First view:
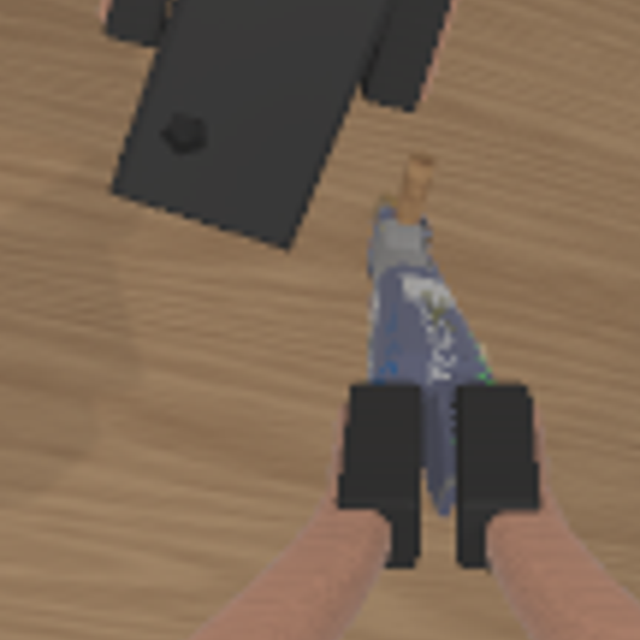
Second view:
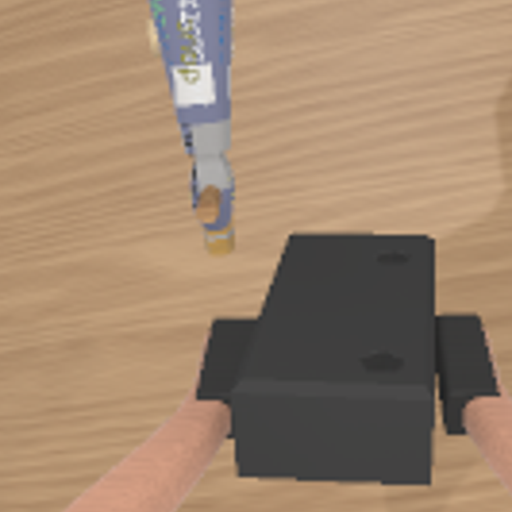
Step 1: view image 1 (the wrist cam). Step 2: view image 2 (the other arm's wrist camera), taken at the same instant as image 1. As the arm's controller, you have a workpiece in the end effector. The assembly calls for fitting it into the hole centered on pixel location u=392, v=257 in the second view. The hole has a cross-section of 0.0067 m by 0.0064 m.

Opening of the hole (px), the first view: [184, 135]
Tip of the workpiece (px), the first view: [390, 208]
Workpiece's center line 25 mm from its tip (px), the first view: [407, 295]
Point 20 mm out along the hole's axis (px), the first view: [172, 195]
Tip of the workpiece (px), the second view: [220, 251]
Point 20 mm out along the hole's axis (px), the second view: [394, 151]
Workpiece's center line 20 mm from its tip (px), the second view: [208, 147]
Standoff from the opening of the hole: 0.3 mm
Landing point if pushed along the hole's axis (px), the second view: [220, 252]
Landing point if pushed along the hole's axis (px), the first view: [390, 207]
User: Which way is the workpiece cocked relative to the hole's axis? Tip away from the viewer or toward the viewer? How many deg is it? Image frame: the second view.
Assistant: 1° toward
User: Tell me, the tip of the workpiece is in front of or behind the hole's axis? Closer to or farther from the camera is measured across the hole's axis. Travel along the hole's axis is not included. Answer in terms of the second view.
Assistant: Behind
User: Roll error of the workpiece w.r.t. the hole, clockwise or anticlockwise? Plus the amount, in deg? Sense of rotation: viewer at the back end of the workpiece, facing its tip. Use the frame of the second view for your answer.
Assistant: Unclear from this view: somewhere between 19° clockwise and 19° anticlockwise. A closer look or another angle would help.
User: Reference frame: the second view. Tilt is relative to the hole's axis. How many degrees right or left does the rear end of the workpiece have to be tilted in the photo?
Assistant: 3° right.
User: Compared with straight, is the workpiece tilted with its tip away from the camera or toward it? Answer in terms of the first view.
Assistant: It's tilted with its tip toward the camera.
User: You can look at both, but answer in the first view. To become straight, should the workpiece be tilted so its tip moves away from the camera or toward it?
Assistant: It should be tilted so its tip moves away from the camera.
